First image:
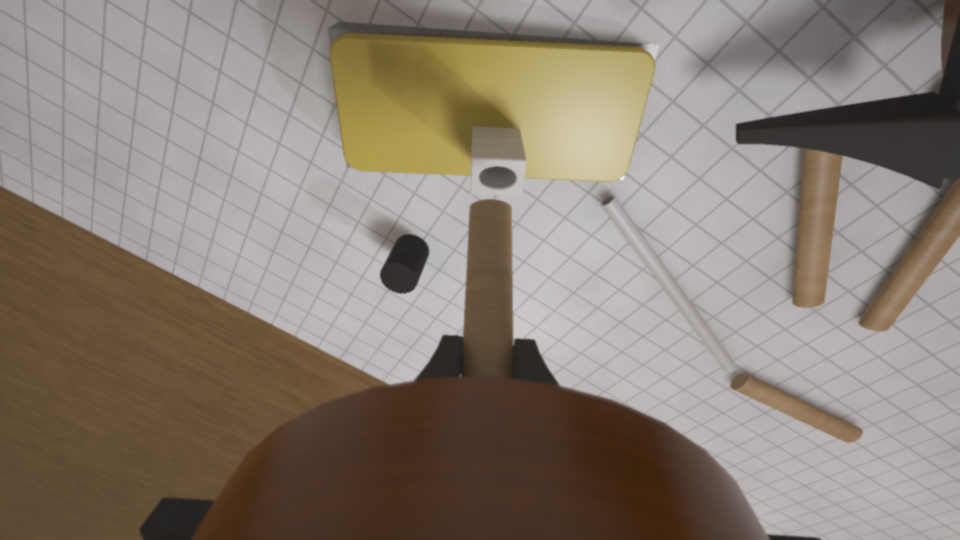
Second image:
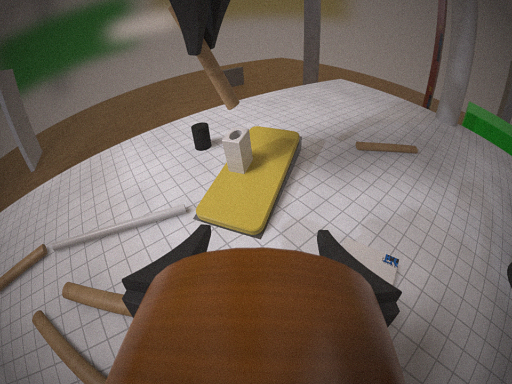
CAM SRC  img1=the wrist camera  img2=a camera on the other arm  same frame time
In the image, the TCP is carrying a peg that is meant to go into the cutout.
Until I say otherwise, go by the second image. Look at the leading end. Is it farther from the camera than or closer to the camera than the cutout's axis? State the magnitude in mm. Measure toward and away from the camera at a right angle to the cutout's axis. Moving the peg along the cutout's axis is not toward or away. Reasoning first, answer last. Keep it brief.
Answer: The second image: leading end at [234, 106], cutout at [235, 134]
The first image: leading end at [490, 206], cutout at [497, 178]
Let g be the gap along the axis, d the offset away from the second image's camera, and s the offset to the right in the second image
s ≈ 2.4 mm
In the second image it looks 20.9 mm out along the axis: 0.84 g + 0.54 d = 20.9
In the first image it looks -2.8 mm across the axis (right is positive): -0.93 d - 0.37 s = -2.8
Solving: g = 23.6 mm, d = 2.1 mm
Answer: 2.1 mm farther

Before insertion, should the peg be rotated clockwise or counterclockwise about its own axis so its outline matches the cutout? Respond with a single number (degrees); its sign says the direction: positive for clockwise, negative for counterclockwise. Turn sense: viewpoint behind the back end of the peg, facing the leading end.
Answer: 2

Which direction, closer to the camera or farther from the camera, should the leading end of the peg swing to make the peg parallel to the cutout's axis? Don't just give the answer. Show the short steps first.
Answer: If it were straight, the peg would be seen about 65° from end-on
It's seen about 77° from end-on
Its back end leans 77 - 65 = 12° farther from the camera, so its leading end points closer to the camera
Answer: farther
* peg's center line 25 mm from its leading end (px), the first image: [489, 274]
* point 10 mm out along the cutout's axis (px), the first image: [498, 190]
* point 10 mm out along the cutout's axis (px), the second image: [233, 123]
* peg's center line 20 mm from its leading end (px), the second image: [220, 82]
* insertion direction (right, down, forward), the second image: [0.09, 0.66, 0.74]
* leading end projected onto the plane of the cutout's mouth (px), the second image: [238, 132]
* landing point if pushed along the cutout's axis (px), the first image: [489, 175]

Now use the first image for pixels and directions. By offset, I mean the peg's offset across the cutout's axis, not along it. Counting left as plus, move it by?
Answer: -2.9 mm

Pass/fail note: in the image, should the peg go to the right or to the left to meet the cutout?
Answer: To the right

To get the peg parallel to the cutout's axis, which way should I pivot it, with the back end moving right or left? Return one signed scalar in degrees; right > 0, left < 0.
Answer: 3

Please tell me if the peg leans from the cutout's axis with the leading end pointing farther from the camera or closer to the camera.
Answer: closer

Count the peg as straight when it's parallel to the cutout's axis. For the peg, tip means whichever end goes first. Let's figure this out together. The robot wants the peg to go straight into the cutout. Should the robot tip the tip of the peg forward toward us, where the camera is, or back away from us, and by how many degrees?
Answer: Back away from us, 22 degrees.
